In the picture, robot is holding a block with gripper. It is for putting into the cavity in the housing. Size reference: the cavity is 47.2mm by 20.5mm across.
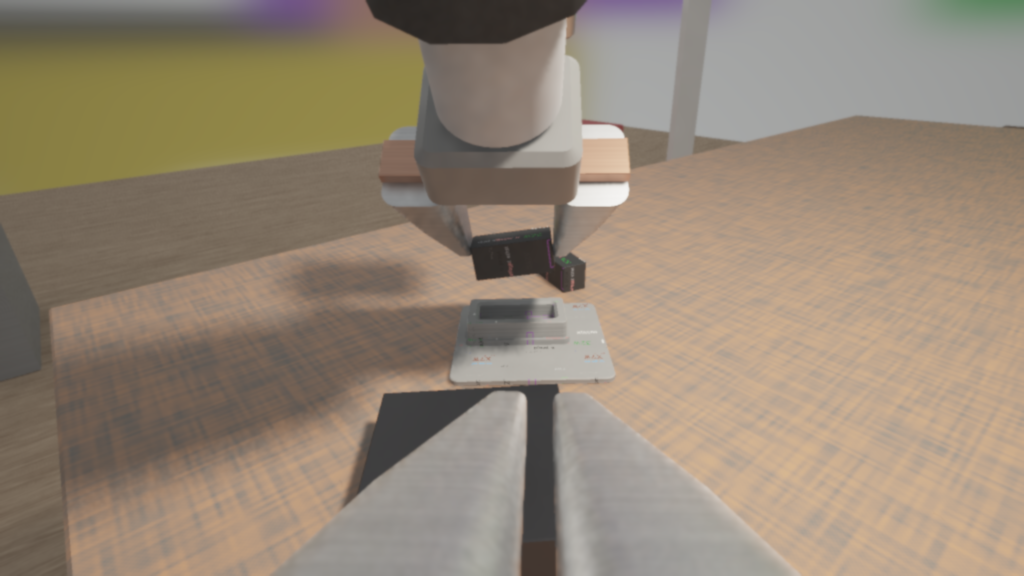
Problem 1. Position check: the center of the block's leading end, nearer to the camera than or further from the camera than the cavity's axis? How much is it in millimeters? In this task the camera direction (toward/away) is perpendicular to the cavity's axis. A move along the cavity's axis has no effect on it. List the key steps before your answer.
Bottom at (516, 269), cavity at (516, 309)
Gap along the axis ≈ 27.9 mm
Pushed straight in, it lands at (516, 310)
Its miss has a component of 1.0 px nearer to the camera
Scale that way ≈ 0.75 px/mm
Offset = 1.0 / 0.75 = 1.3 mm
Final answer: 1.3 mm nearer
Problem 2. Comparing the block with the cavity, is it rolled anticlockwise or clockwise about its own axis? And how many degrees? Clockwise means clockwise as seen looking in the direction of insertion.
3° clockwise
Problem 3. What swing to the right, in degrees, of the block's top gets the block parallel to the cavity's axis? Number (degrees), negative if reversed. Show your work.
Bottom at (516, 269)
20 mm back along its center line: (510, 238)
If it were straight, that would be at (515, 237)
The difference has a component of 4.5 px to the left
At about 1.72 px/mm, that's 4.5 / 1.72 = 2.6 mm
Its top leans asin(2.6 / 20) = 7° that way, so its bottom points to the right
Final answer: 7
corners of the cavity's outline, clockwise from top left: (479, 303), (553, 301), (555, 316), (477, 318)
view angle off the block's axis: 66°
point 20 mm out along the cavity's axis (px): (516, 280)
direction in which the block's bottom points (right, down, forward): [0.14, 0.89, 0.44]
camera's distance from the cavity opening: 32.8 cm
